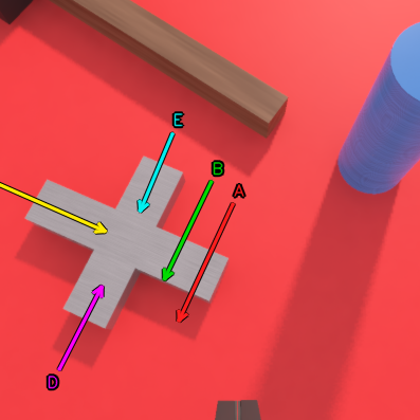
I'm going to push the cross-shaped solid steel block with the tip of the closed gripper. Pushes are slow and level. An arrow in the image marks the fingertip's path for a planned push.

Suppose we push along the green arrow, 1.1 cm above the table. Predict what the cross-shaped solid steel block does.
It slides, and turns clockwise by about 35° (seen from above).
